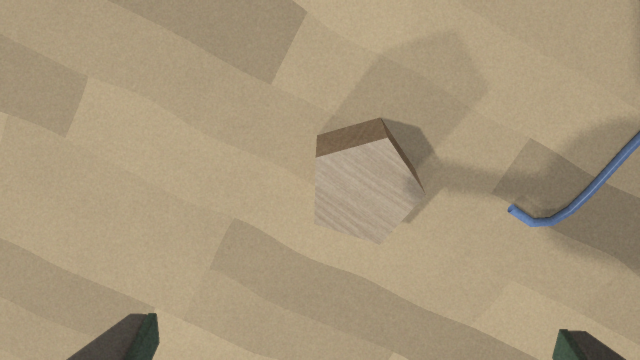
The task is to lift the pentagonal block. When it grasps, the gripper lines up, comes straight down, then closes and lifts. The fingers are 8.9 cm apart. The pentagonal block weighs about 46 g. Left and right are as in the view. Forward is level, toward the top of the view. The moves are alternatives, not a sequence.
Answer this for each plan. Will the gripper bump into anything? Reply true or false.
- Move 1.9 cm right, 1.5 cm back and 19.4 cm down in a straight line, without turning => true
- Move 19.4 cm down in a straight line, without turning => true
